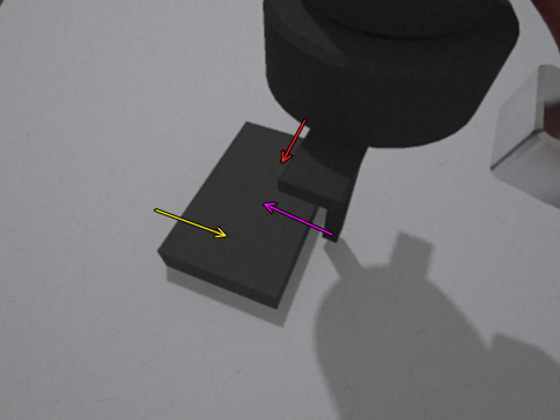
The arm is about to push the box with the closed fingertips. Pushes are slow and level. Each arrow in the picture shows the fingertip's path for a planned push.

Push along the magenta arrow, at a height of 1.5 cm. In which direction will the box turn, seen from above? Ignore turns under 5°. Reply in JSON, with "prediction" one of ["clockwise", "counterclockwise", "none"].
{"prediction": "none"}
